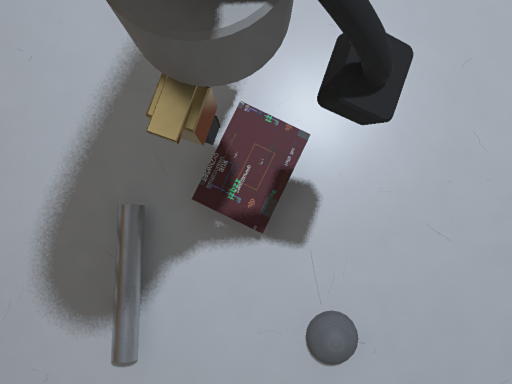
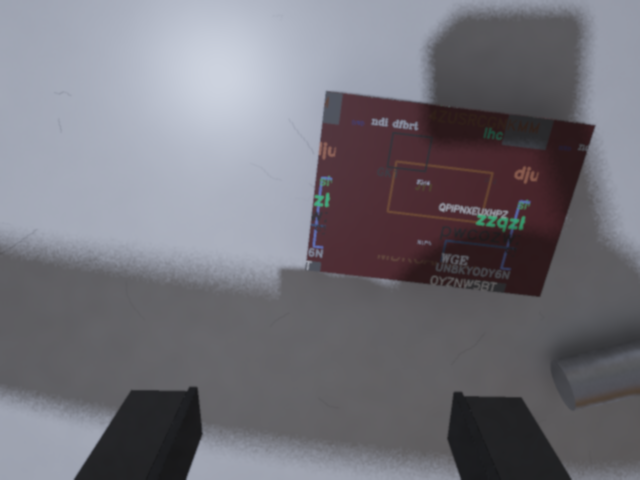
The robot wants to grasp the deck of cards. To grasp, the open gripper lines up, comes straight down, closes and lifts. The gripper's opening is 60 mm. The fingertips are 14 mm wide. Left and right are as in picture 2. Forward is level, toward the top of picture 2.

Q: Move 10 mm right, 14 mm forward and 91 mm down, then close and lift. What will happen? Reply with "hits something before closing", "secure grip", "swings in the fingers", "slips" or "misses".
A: hits something before closing

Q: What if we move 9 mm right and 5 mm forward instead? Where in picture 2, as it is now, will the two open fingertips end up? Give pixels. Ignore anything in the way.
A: (236, 393) and (490, 398)
